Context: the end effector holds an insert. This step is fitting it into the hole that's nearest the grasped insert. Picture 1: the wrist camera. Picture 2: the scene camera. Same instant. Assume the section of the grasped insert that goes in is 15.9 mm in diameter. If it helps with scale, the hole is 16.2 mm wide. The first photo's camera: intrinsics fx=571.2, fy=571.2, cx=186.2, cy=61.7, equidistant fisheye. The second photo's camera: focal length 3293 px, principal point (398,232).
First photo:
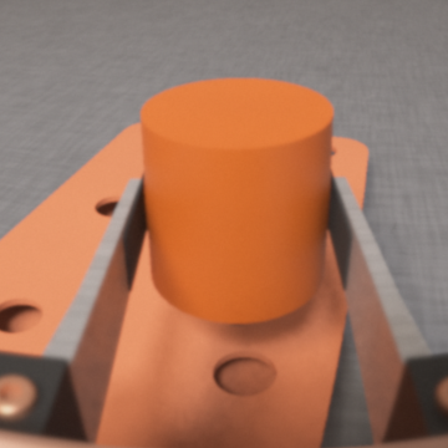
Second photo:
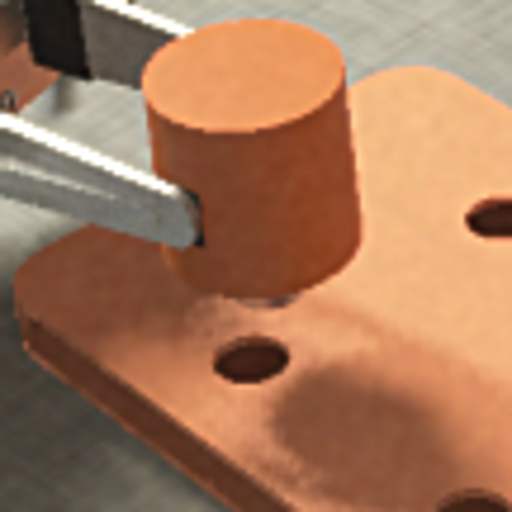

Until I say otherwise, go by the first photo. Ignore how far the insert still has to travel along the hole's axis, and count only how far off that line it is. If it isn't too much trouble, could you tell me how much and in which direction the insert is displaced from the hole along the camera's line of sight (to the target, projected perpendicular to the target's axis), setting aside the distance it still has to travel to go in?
5 mm away from the camera
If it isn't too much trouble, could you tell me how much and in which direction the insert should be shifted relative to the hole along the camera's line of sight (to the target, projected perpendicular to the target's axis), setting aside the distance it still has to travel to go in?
5 mm toward the camera
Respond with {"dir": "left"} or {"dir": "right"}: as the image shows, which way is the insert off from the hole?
{"dir": "left"}
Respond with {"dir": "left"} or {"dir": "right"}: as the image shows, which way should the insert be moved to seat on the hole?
{"dir": "right"}
